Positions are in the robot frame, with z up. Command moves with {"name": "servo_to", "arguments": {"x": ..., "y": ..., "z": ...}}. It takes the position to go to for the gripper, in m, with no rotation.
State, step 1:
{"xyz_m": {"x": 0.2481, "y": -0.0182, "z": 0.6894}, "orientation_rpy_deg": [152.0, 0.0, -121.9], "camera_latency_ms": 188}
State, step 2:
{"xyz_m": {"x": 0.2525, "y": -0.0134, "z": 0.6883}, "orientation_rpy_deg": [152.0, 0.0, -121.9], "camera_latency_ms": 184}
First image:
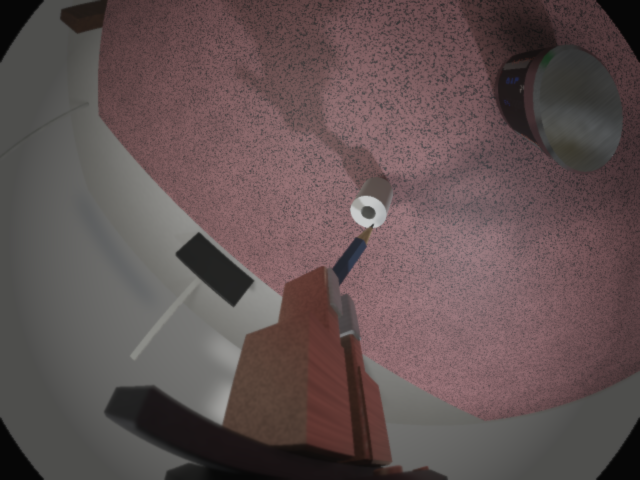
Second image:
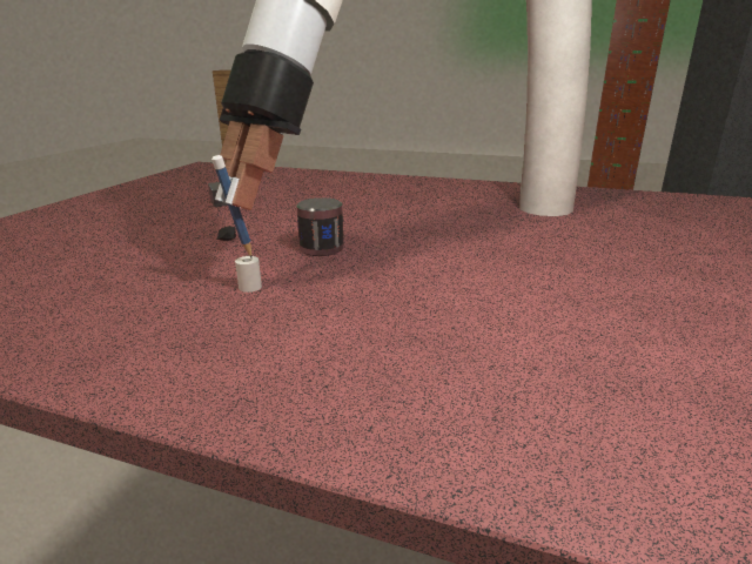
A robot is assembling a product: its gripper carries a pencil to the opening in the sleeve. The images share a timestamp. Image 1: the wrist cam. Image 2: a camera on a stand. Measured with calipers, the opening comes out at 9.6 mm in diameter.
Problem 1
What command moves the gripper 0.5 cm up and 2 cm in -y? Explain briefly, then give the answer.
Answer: Now at {"x": 0.2525, "y": -0.0134, "z": 0.6883}
Move by {"x": 0.0000, "y": -0.0200, "z": 0.0050}
x: 0.2525 + 0.0000 = 0.2525
y: -0.0134 - 0.0200 = -0.0334
z: 0.6883 + 0.0050 = 0.6933
So: {"name": "servo_to", "arguments": {"x": 0.2525, "y": -0.0334, "z": 0.6933}}
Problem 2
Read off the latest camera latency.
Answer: 184 ms
